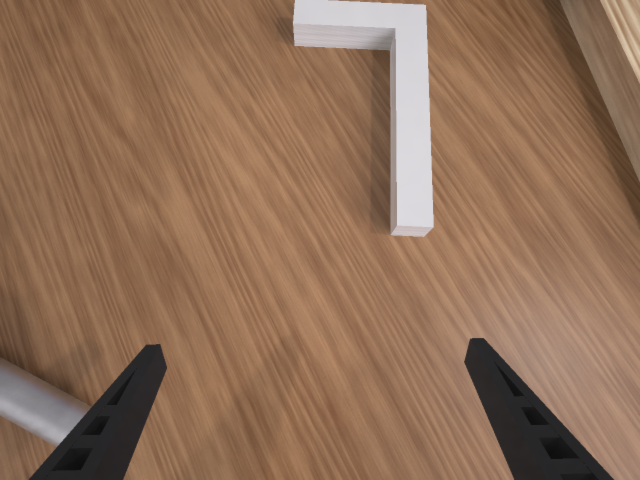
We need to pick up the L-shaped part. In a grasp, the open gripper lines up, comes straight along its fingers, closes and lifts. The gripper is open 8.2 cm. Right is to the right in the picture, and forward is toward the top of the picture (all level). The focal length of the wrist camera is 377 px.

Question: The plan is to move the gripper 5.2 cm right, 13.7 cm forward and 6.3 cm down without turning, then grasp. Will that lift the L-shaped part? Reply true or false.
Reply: true

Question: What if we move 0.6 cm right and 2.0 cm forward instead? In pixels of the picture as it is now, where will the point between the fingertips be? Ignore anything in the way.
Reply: [338, 280]

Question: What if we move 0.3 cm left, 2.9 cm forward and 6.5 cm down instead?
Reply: [310, 284]

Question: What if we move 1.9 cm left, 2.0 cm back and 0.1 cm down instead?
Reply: [243, 432]

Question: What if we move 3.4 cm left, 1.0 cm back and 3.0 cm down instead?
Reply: [217, 382]

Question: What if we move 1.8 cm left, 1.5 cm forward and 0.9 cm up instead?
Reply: [247, 291]

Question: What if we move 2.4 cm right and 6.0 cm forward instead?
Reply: [393, 154]

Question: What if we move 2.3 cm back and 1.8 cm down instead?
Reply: [316, 432]
